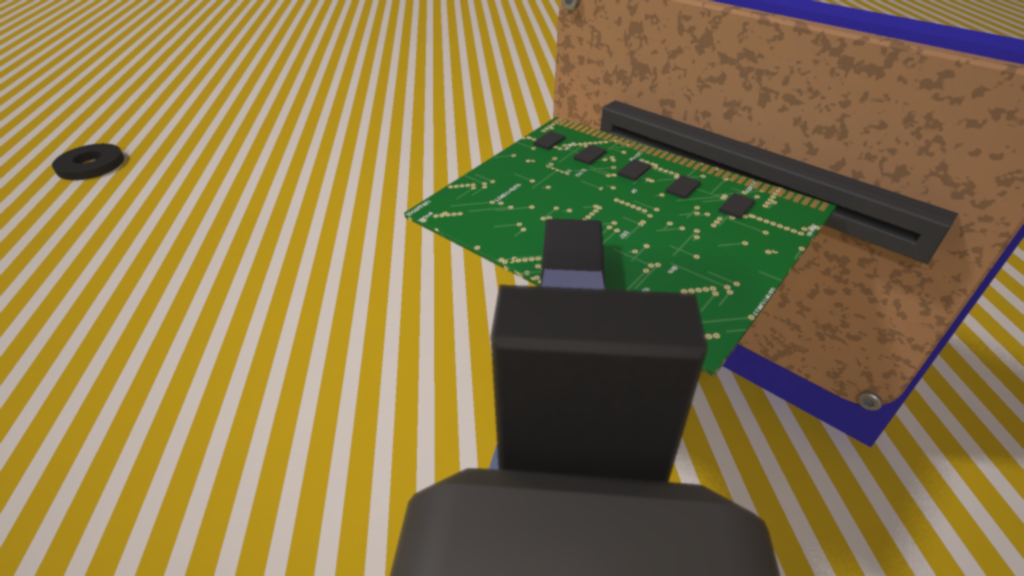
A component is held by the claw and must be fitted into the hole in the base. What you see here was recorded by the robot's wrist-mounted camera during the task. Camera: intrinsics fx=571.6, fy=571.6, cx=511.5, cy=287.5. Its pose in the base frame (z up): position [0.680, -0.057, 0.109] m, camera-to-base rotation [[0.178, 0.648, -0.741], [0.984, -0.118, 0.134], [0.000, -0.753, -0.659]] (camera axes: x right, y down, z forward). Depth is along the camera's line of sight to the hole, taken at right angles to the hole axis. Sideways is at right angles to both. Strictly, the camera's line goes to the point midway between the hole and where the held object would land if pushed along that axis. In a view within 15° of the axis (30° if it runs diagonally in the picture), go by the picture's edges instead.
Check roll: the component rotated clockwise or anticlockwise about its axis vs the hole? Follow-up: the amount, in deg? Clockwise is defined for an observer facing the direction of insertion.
1° anticlockwise
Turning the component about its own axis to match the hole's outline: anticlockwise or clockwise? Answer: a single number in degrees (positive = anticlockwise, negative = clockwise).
-1
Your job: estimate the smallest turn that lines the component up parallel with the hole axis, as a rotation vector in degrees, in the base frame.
[-2, -2, -2]
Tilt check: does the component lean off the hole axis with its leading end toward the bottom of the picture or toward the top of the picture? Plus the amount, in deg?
3° up
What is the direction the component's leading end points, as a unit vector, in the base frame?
[-0.64, 0.77, 0.05]
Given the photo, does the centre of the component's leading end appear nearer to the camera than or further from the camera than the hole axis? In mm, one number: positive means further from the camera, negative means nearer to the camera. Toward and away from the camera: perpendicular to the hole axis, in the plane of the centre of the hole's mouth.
9.5
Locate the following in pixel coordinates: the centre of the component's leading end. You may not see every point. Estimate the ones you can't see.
[677, 157]
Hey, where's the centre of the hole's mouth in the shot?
[743, 176]
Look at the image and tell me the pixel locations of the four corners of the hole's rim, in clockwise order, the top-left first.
[615, 125], [914, 232], [909, 241], [614, 133]
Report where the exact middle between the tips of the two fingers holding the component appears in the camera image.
[572, 249]
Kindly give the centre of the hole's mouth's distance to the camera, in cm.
16.4 cm
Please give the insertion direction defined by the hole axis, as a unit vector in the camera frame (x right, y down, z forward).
[0.67, -0.49, 0.56]
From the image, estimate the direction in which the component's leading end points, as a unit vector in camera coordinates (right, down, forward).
[0.64, -0.54, 0.54]
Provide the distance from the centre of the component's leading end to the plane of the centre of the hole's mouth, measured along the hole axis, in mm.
3.4
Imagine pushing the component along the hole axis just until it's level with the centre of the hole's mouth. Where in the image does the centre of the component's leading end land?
[683, 153]
